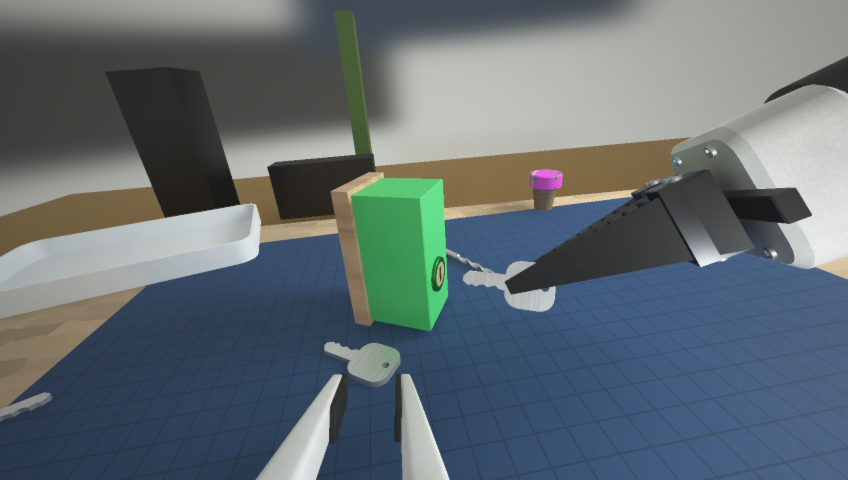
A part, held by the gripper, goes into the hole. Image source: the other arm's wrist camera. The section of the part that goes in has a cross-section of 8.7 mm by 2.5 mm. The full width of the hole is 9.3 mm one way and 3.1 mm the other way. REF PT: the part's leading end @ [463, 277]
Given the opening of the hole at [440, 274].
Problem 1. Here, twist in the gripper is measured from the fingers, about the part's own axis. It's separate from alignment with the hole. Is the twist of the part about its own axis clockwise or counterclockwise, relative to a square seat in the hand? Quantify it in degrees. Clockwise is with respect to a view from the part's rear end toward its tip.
Hard to tell from this view: somewhere between 22° clockwise and 8° counterclockwise. I'd look again from closer, or from another side.
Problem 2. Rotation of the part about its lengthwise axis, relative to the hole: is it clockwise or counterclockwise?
clockwise
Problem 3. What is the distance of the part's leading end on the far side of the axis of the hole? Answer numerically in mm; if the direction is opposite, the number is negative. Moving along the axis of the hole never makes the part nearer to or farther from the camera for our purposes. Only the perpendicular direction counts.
-11.7
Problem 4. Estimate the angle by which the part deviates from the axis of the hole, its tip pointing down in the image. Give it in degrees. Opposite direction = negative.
+1
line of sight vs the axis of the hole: 74°
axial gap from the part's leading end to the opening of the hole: 16.9 mm
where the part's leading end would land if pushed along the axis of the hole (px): [434, 274]
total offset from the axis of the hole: 11.7 mm
